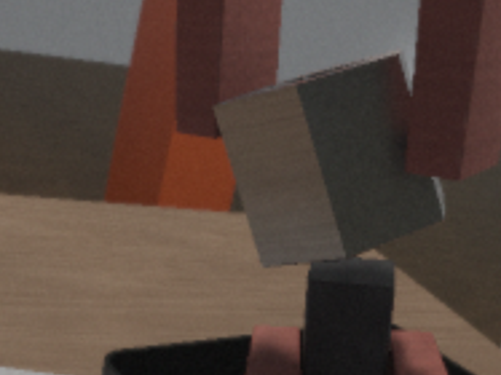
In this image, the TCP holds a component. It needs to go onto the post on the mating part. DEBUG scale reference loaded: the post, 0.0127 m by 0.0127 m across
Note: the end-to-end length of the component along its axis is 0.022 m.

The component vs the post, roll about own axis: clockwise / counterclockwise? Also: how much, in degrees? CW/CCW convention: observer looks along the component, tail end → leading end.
33° clockwise
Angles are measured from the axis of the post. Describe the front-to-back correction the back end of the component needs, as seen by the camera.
Leaning toward the camera
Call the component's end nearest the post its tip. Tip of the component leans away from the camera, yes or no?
No
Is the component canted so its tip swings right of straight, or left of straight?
Right
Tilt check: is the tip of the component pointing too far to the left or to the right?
right
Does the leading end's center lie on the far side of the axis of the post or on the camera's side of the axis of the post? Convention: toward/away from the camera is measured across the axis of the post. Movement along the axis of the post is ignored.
Camera's side
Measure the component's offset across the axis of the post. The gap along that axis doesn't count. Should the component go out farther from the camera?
Yes
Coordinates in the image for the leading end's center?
[357, 232]
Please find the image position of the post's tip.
[352, 269]
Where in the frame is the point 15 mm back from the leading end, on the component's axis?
[326, 127]
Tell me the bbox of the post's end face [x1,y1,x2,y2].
[306, 253, 395, 287]
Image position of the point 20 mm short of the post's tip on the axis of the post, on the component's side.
[363, 136]
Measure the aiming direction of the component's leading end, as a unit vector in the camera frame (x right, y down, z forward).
[0.28, 0.95, 0.16]
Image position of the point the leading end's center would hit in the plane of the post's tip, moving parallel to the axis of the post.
[352, 288]
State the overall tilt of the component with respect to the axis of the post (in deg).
21
